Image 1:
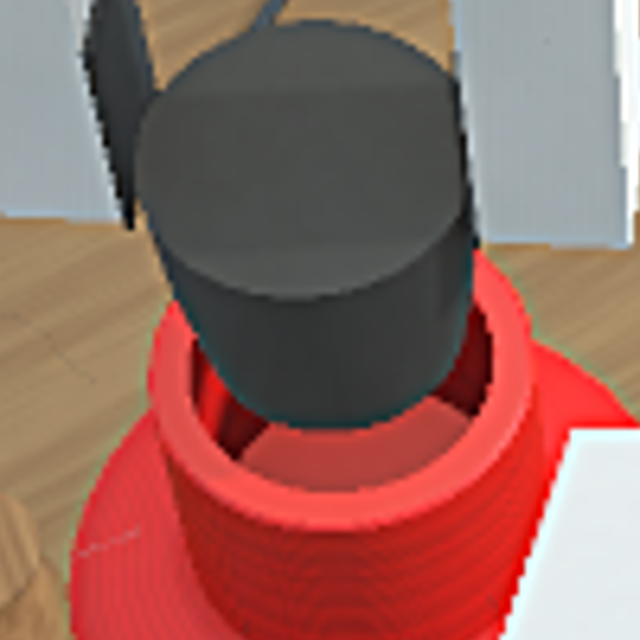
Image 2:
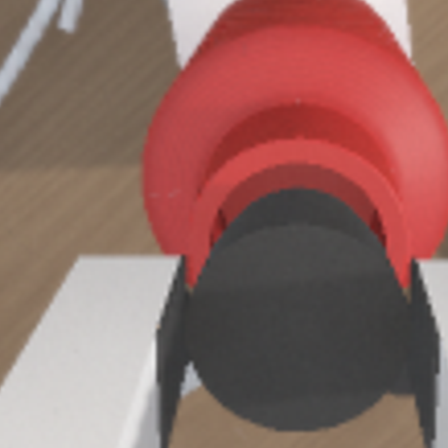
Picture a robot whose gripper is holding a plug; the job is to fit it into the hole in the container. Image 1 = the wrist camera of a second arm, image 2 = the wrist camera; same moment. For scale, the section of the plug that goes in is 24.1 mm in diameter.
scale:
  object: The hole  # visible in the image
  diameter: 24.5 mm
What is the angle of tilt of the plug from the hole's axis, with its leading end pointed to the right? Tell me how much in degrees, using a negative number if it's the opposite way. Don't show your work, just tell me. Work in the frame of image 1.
0.0
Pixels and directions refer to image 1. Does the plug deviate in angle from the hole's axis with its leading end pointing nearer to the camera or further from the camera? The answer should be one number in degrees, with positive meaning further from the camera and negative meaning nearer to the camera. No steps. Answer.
+0.1
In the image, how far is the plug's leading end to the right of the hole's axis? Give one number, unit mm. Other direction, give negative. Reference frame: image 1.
0
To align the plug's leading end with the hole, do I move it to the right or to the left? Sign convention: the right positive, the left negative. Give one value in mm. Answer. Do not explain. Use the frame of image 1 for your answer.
0
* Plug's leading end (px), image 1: (336, 323)
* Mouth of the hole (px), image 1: (341, 363)
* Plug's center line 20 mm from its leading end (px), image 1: (310, 177)
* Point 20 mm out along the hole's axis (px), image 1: (315, 220)
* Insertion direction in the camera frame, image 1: [-0.04, 0.54, 0.84]
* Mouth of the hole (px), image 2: (297, 248)
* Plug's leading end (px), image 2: (298, 261)
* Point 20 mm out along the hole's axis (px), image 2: (296, 304)
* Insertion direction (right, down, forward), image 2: [0.01, -0.34, 0.94]
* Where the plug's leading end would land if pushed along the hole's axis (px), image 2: (298, 247)
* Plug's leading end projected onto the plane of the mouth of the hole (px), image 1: (343, 361)
